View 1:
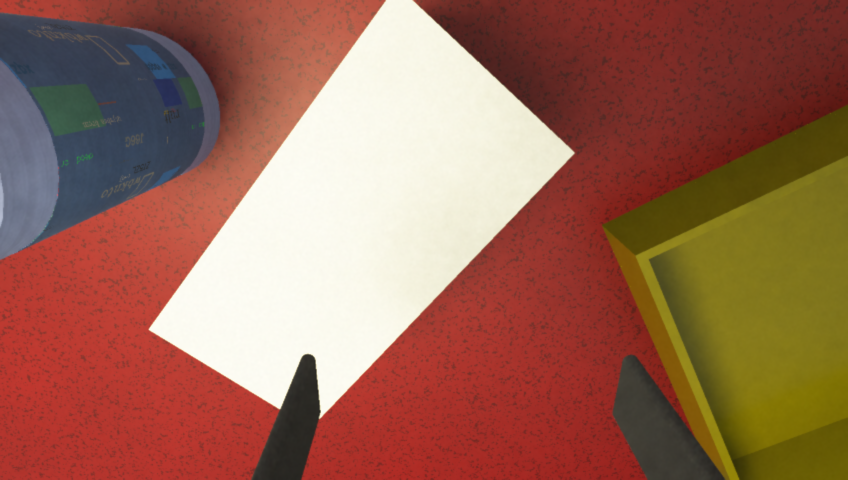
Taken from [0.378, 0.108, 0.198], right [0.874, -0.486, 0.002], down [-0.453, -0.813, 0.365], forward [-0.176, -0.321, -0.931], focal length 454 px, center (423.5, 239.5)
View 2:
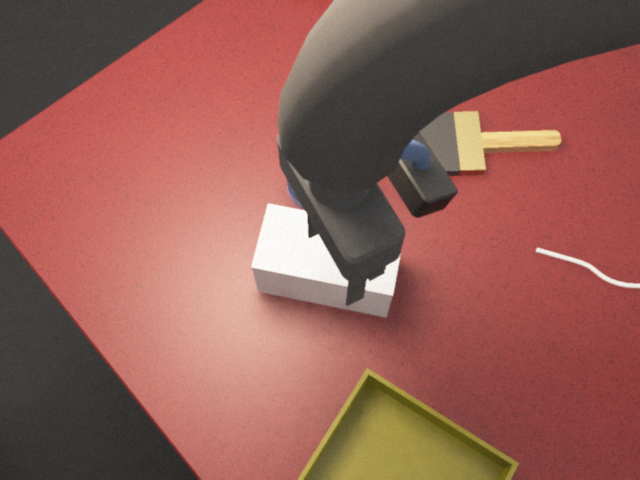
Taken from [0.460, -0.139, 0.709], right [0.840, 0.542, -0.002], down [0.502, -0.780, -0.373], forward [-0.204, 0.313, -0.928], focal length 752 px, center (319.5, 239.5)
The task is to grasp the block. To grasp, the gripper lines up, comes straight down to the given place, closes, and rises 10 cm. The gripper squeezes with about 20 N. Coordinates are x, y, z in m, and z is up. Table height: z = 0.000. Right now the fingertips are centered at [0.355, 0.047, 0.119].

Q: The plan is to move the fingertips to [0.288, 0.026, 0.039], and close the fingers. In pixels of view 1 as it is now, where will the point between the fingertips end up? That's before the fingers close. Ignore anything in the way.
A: [331, 357]

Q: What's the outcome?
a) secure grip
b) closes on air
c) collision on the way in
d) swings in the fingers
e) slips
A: e

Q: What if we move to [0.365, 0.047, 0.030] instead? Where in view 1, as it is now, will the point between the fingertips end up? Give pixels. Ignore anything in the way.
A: [470, 225]

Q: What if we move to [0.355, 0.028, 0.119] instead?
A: [504, 441]

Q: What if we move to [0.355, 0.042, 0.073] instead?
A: [461, 298]
